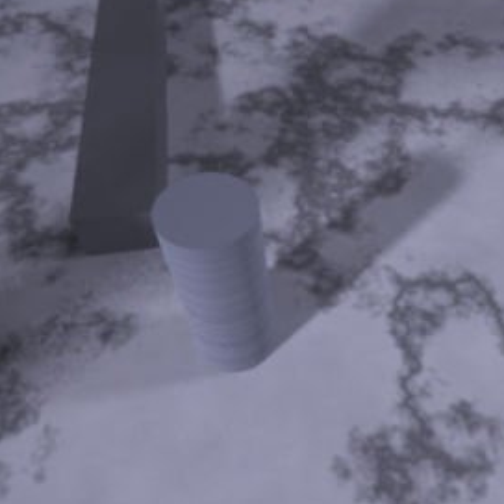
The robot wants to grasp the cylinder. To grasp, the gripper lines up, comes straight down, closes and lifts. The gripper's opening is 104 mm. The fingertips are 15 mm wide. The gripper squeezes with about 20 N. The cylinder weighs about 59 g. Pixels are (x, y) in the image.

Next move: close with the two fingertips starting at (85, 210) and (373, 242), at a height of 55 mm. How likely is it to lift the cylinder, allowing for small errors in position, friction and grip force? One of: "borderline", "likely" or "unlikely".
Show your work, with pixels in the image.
Way in: clear.
The fingers overlap it by 20 mm from their tips.
Width at the pads: 31 mm
Once gripped, the pads press on it about 10° from head-on.
Weight: about 59 g
Center of mass: (223, 283), 12 mm horizontally from the middle of where it's gripped
The pads can hold that.
Answer: likely
